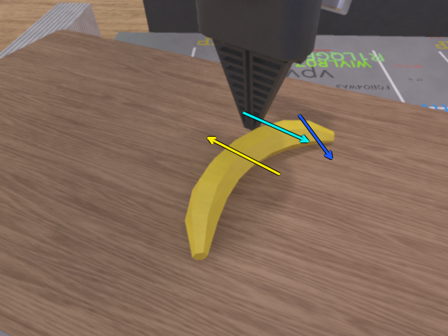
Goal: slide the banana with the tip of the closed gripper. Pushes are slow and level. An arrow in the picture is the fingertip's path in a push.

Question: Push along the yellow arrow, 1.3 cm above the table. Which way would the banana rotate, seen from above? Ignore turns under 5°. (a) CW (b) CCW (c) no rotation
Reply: b
